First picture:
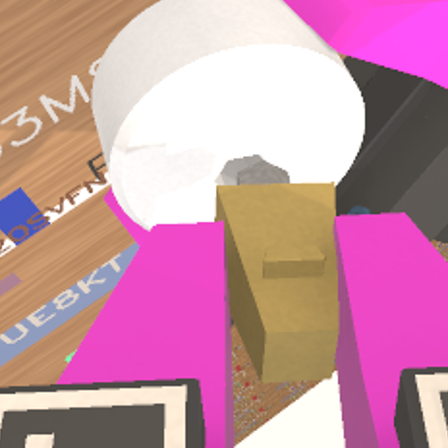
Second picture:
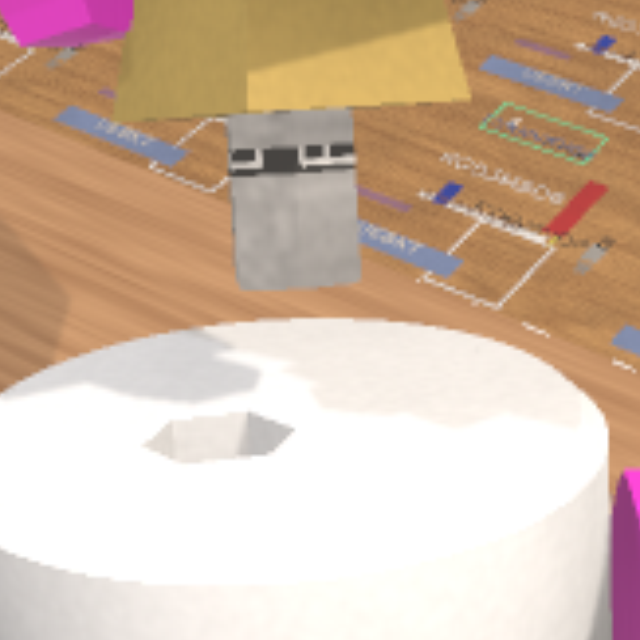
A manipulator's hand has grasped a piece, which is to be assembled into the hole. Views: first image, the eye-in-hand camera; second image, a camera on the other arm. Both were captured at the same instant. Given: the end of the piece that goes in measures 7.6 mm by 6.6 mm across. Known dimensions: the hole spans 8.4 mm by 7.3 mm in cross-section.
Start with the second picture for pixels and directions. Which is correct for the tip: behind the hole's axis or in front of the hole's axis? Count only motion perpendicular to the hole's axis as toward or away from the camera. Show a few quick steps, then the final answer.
The second picture: tip at [297, 283], hole at [217, 432]
The first picture: tip at [261, 182], hole at [243, 177]
Let g be the gap along the axis, d the offset away from the second picture's camera, and s the offset to the right in the second picture
s ≈ 4.9 mm
In the second picture it looks 7.6 mm out along the axis: 0.93 g + 0.36 d - 0.01 s = 7.6
In the first picture it looks 1.4 mm out along the axis: 0.74 g - 0.53 d - 0.41 s = 1.4
Solving: g = 7.0 mm, d = 3.3 mm
Answer: behind
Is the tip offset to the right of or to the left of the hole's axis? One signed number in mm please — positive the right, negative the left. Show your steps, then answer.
Tip at [297, 283], hole at [217, 432]
Gap along the axis ≈ 7.0 mm
Pushed straight in, it lands at [305, 404]
Its miss has a component of 89.7 px to the right
Scale that way ≈ 18.33 px/mm
Offset = 89.7 / 18.33 = 4.9 mm
Answer: 4.9
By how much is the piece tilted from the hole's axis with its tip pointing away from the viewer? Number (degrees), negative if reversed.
-12
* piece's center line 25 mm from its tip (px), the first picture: [292, 325]
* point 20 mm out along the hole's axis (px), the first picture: [288, 288]
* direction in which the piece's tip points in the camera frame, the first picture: [-0.11, -0.57, 0.81]
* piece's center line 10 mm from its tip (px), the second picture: [286, 99]
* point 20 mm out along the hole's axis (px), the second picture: [187, 63]
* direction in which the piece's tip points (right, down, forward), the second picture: [0.06, 0.99, 0.08]
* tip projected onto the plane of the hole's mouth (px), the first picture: [246, 146]
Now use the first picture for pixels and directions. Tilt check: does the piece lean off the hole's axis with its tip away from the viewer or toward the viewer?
away
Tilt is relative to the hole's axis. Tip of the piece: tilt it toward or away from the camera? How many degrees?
Toward, 10°
